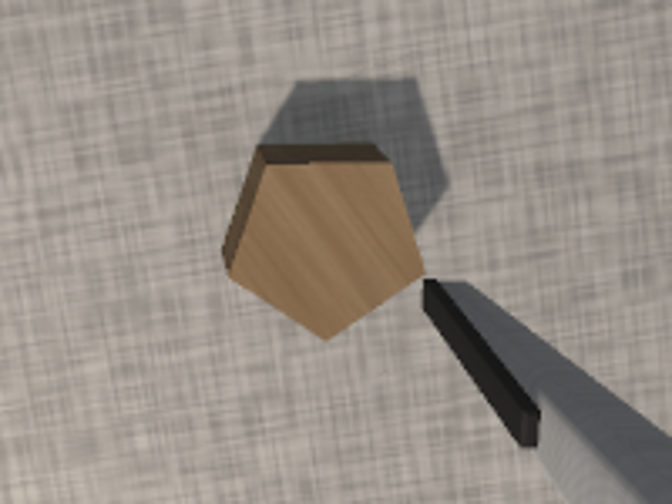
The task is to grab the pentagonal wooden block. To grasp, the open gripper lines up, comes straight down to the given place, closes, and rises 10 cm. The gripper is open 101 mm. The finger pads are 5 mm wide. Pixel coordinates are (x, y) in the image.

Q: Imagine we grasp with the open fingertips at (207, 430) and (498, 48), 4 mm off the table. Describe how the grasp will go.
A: It's held firmly, and lifts cleanly.
